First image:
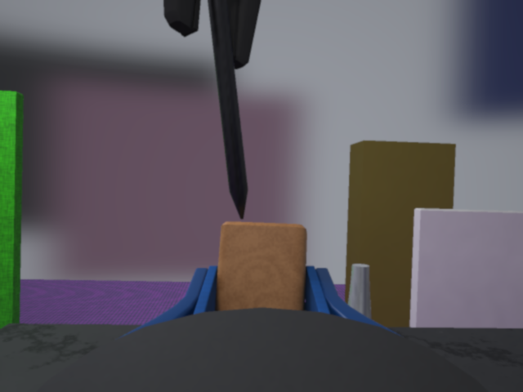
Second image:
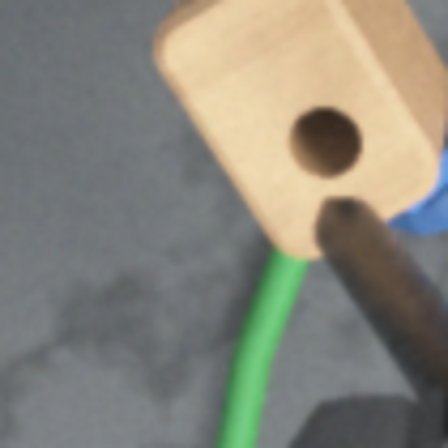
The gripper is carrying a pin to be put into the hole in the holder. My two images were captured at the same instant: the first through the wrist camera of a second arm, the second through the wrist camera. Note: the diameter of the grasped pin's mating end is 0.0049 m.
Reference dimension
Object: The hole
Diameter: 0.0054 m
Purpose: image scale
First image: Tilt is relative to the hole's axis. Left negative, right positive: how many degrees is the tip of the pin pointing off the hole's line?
10°

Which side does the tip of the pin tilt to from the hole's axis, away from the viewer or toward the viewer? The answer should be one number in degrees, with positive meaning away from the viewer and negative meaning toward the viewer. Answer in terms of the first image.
13

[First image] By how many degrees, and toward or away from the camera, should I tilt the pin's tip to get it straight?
13 degrees, toward the camera.

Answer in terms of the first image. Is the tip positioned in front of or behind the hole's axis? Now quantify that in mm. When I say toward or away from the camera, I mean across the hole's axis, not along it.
Behind, 2 mm

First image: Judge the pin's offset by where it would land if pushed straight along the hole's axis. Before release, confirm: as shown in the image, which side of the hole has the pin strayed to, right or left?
Left

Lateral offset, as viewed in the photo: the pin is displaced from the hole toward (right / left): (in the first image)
Left
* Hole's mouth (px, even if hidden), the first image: [253, 225]
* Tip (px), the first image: [242, 219]
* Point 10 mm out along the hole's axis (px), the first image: [256, 187]
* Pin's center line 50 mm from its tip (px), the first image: [219, 24]
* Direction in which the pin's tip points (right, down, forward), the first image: [0.11, 0.99, 0.02]
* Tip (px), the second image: [326, 201]
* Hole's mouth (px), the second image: [325, 142]
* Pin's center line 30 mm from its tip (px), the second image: [425, 337]
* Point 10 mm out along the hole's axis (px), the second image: [311, 182]
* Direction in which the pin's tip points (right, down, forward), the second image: [-0.29, -0.34, 0.89]
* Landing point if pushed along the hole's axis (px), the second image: [328, 193]
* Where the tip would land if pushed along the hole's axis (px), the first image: [241, 226]
